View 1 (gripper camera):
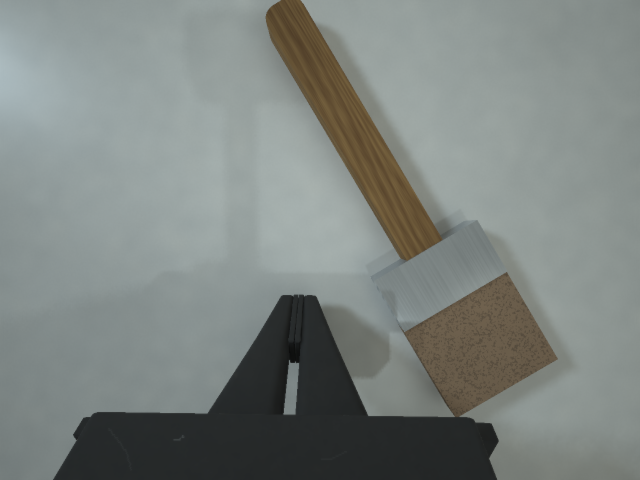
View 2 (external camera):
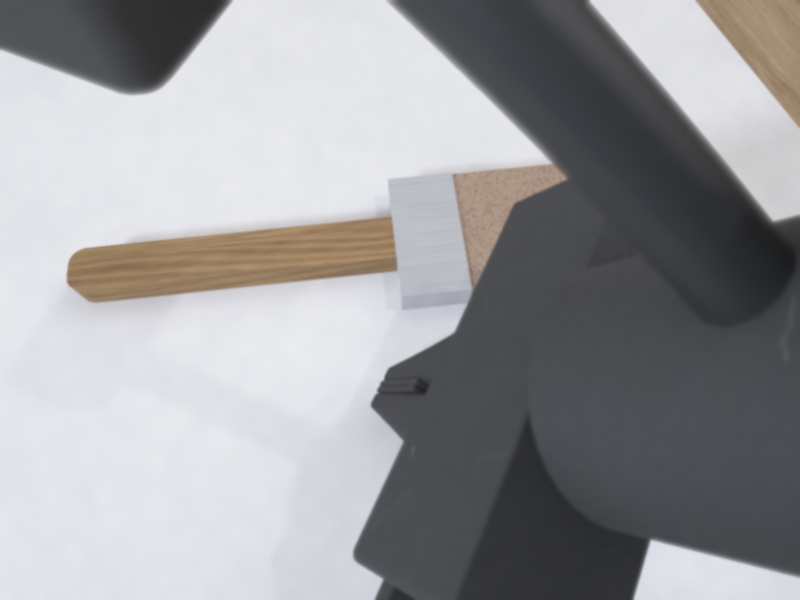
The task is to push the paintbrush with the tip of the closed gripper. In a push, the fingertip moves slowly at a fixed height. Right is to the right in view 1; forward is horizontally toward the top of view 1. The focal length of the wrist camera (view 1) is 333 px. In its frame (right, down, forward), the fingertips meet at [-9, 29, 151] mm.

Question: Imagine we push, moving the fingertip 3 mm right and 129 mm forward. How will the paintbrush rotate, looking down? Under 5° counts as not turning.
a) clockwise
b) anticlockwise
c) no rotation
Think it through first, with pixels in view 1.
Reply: The push goes from [299, 304] to [304, 16].
In view 1, it goes mostly up.
The center of mass is at [417, 242].
The push's line passes left of the center of mass.
Pushing up, left of the center of mass, turns it clockwise.
Answer: a
